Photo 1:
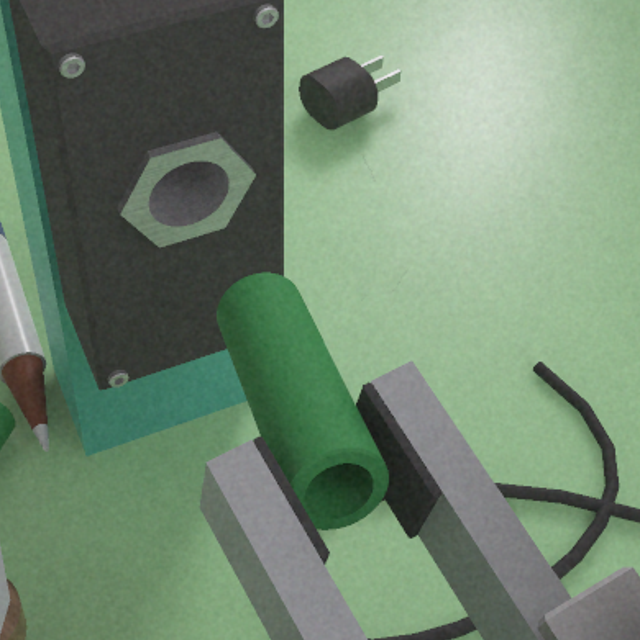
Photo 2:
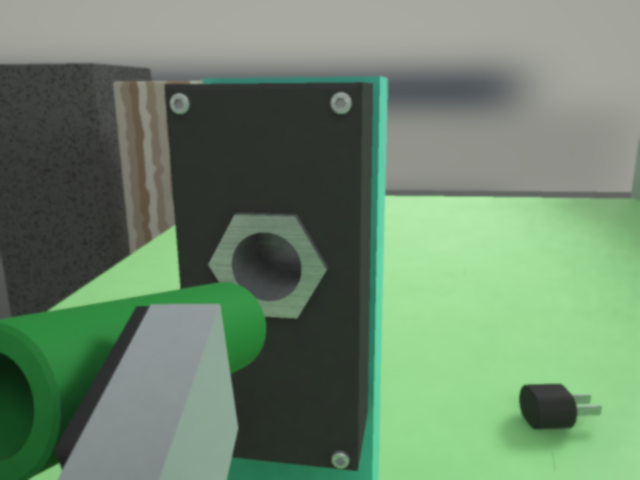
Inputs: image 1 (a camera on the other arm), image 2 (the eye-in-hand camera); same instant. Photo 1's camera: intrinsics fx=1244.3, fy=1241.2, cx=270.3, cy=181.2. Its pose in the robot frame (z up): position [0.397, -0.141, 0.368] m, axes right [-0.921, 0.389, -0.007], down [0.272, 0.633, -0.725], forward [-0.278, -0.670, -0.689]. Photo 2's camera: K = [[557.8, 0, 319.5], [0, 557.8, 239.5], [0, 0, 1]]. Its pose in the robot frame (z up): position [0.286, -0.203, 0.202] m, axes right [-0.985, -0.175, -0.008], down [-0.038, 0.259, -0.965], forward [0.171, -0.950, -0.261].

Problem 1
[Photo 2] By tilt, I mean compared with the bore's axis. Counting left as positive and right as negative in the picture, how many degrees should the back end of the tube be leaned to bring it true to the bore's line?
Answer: -7.7°

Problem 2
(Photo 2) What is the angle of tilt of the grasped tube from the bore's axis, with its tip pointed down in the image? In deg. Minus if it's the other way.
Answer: 14.1

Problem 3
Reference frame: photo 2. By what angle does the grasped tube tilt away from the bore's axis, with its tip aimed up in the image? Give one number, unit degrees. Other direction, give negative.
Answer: -14.1

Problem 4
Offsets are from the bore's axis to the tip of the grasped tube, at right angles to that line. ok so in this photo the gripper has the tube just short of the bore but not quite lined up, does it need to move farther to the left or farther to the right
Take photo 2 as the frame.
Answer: farther to the left
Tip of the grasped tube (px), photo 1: (259, 309)
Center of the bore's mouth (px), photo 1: (189, 194)
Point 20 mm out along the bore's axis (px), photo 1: (218, 247)
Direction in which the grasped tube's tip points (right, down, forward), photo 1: [-0.25, -0.47, 0.85]
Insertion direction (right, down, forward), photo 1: [-0.39, -0.63, 0.67]
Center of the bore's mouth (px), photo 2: (266, 267)
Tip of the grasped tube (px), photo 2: (225, 326)
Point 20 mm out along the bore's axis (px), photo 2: (246, 290)
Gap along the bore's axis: 41.6 mm
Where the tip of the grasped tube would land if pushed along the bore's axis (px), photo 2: (272, 269)
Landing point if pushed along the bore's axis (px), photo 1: (196, 194)

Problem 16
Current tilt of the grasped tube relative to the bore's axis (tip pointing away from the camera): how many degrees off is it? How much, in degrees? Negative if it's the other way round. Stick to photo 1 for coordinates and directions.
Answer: 15.9

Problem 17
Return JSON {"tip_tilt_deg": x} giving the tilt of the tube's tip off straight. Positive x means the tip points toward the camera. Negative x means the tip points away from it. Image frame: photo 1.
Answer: {"tip_tilt_deg": -15.9}
